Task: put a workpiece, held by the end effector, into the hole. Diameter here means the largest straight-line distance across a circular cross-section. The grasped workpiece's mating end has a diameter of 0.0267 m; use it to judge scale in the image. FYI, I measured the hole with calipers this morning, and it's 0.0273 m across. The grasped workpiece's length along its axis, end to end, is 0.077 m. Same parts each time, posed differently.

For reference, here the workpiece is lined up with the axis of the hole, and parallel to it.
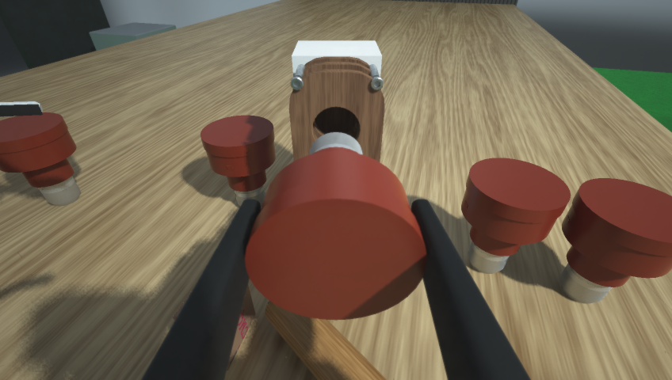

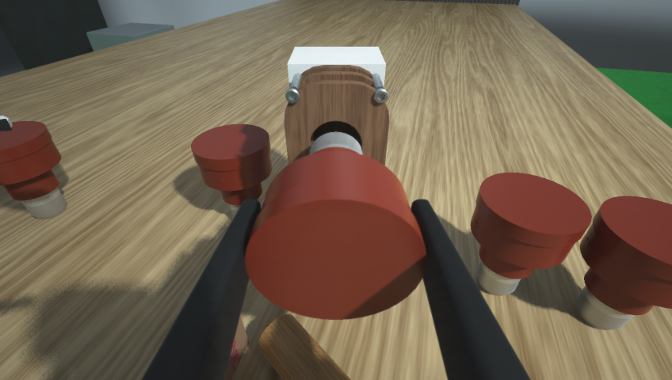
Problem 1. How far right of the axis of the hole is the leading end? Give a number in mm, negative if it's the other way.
0.1
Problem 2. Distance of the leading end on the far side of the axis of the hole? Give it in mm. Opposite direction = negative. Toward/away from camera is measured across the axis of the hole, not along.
0.2
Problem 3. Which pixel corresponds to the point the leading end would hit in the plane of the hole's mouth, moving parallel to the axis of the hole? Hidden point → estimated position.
(335, 145)
